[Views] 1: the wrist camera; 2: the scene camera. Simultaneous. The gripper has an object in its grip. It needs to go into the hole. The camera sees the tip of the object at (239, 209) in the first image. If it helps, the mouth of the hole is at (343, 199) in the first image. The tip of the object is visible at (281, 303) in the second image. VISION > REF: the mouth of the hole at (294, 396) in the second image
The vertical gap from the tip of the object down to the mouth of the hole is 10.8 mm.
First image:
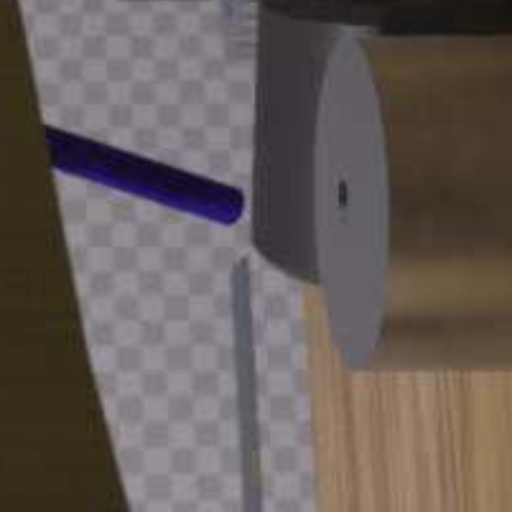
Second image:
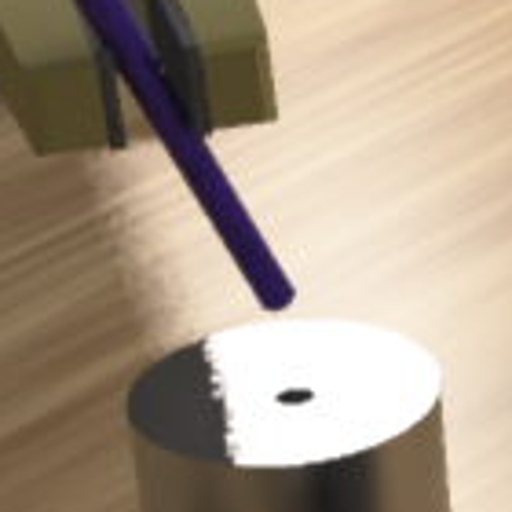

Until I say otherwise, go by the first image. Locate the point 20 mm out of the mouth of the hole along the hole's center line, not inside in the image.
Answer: (146, 201)
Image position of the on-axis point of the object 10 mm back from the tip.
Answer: (148, 179)
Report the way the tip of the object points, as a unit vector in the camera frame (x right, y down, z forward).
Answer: [0.94, 0.31, 0.15]
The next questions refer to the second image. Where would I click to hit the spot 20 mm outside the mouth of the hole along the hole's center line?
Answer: (276, 233)
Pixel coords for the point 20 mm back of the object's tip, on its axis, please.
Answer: (193, 158)
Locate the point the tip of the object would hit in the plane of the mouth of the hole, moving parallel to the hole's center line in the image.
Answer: (291, 390)
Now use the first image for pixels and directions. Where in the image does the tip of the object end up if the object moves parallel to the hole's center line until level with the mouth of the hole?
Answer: (346, 208)
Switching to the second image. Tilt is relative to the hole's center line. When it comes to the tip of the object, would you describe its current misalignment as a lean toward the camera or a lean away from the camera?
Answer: Away
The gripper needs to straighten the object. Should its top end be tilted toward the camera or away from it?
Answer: away
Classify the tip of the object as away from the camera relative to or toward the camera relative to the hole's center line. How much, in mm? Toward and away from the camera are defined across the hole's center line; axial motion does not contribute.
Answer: 1.6 mm away
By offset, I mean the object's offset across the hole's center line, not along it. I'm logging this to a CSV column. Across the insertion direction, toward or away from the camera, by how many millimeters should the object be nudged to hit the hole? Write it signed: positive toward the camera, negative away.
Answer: 1.6
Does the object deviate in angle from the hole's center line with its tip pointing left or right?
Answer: Right
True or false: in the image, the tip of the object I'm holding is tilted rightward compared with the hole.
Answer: True
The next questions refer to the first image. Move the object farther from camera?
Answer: Yes
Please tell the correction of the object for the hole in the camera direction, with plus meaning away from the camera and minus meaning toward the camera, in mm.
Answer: +1.4 mm
